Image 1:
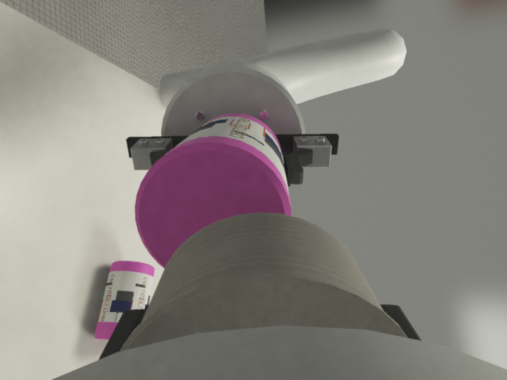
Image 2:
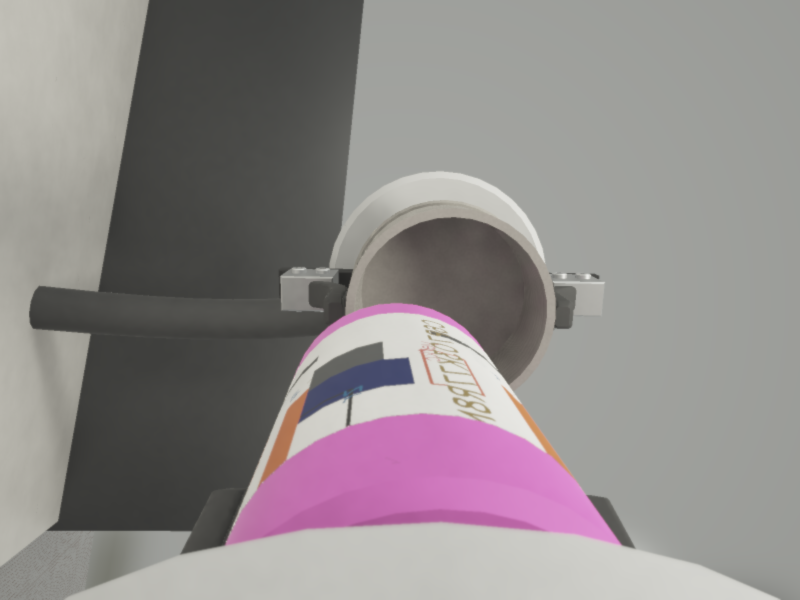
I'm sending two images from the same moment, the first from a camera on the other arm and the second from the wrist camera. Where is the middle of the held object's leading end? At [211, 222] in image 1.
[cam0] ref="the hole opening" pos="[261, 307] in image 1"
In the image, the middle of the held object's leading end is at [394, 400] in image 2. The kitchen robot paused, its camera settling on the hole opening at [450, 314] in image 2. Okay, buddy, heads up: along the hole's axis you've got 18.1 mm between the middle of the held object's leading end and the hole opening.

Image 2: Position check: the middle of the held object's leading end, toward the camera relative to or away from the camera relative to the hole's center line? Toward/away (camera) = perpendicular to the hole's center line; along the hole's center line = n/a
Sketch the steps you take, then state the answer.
Image 2: leading end at [394, 400], hole at [450, 314]
Image 1: leading end at [211, 222], hole at [261, 307]
Let g be the gap along the axis, d the offset away from image 2's camera, and s the offset to the right in image 2
s ≈ -17.2 mm
In image 2 it looks 14.7 mm out along the axis: 0.25 g + 0.94 d + 0.23 s = 14.7
In image 1 it looks 25.5 mm out along the axis: 0.62 g + 0.77 d - 0.15 s = 25.5
Solving: g = 18.4 mm, d = 15.0 mm
So: away

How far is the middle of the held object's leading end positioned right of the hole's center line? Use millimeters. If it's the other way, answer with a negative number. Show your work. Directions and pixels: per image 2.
Leading end at [394, 400], hole at [450, 314]
Gap along the axis ≈ 18.1 mm
Pushed straight in, it lands at [395, 375]
Its miss has a component of 62.6 px left
Scale that way ≈ 3.65 px/mm
Offset = 62.6 / 3.65 = 17.2 mm
So: -17.2
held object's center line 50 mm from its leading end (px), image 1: [229, 176]
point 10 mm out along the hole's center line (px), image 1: [260, 286]
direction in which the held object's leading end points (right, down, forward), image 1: [-0.04, 0.32, -0.95]
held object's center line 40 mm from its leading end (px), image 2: [405, 490]
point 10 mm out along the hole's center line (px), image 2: [454, 323]
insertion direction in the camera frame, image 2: [0.00, -0.20, 0.98]
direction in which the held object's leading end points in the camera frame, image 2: [-0.05, -0.20, 0.98]
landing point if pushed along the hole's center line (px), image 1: [204, 252]
